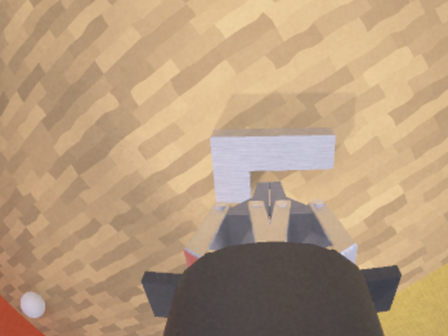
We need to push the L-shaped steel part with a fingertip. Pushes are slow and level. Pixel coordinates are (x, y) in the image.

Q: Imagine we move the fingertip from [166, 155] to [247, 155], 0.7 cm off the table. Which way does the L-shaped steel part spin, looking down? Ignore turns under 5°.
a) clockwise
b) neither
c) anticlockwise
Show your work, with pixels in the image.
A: In the image, it goes mostly right.
The center of mass is at [263, 157].
The push's line passes through the center of mass.
Pushing right, through the center of mass, slides it with almost no turn.
Answer: b
